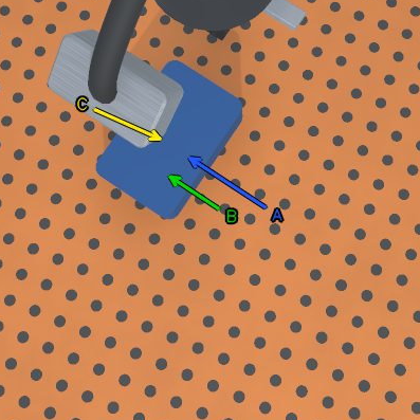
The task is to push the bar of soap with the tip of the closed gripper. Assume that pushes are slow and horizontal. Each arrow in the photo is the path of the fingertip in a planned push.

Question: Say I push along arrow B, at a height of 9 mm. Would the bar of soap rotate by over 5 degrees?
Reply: Yes.
